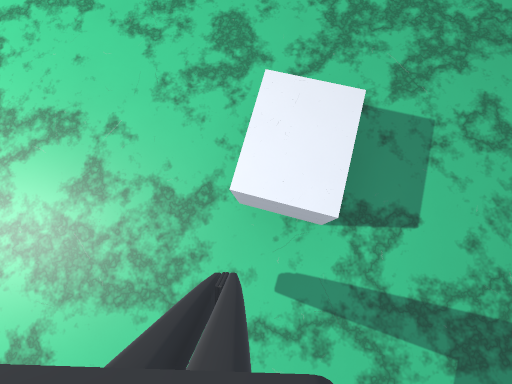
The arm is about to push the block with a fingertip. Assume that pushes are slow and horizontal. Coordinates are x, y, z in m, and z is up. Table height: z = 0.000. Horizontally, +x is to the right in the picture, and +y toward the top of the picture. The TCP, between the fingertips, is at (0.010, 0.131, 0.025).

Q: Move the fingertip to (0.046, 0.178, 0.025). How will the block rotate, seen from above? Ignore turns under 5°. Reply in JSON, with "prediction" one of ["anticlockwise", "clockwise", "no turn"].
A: {"prediction": "anticlockwise"}
